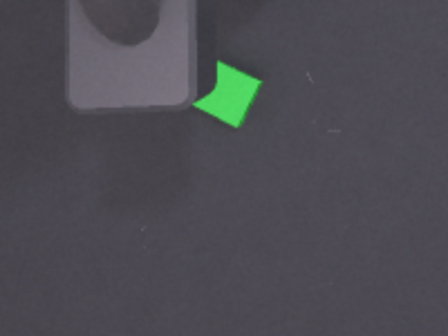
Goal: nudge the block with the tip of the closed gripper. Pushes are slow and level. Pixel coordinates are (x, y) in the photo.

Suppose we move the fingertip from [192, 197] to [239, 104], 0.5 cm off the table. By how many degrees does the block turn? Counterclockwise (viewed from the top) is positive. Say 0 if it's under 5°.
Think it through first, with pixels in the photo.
In the photo, it goes mostly up.
The center of mass is at [227, 93].
The push's line passes right of the center of mass.
Pushing up, right of the center of mass, turns it counterclockwise.
Answer: 29
